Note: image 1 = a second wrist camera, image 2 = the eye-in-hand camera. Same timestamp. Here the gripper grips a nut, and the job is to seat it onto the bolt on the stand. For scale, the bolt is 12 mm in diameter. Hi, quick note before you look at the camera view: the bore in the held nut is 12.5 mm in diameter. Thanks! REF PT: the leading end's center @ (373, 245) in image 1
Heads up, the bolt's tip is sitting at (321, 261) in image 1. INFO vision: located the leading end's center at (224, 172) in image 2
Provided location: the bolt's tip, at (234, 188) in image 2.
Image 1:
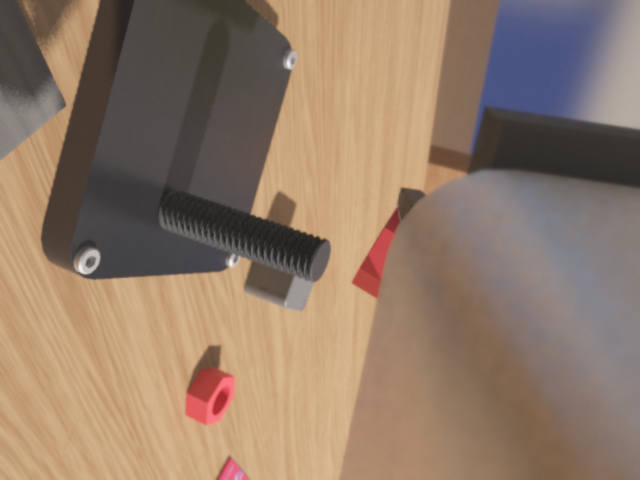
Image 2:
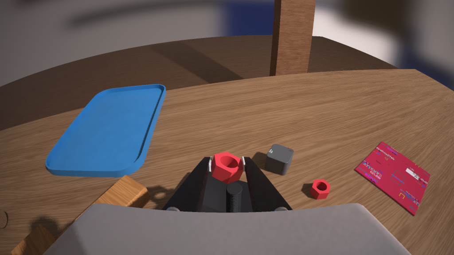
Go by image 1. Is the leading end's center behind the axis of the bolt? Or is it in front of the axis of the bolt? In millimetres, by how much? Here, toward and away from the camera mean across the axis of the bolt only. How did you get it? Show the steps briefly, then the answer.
Image 1: leading end at (373, 245), bolt at (321, 261)
Image 2: leading end at (224, 172), bolt at (234, 188)
Let g be the gap along the axis, d the offset away from image 1's camera, and s the offset downward in image 1
s ≈ -8.0 mm
In image 1 it looks 10.9 mm out along the axis: 0.95 g + 0.32 d + 0.01 s = 10.9
In image 2 it looks 10.2 mm out along the axis: 0.63 g + 0.71 d - 0.31 s = 10.2
Solving: g = 11.3 mm, d = 0.9 mm
So: Behind, 0.9 mm

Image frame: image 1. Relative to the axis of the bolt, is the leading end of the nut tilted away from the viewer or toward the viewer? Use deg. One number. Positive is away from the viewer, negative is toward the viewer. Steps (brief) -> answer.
If it were straight, the nut would be seen about 76° from end-on
It's seen about 89° from end-on
Its rear end leans 89 - 76 = 13° away from the viewer, so its leading end points toward the viewer
So: -13
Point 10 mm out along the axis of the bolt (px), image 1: (357, 273)
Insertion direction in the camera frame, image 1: [-0.90, -0.30, 0.33]
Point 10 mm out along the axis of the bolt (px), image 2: (234, 178)
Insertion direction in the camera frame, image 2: [0.00, 0.82, 0.57]
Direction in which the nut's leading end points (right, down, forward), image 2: [-0.30, 0.84, 0.45]
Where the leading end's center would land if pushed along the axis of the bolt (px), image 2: (224, 183)
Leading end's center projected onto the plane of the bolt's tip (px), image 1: (332, 231)
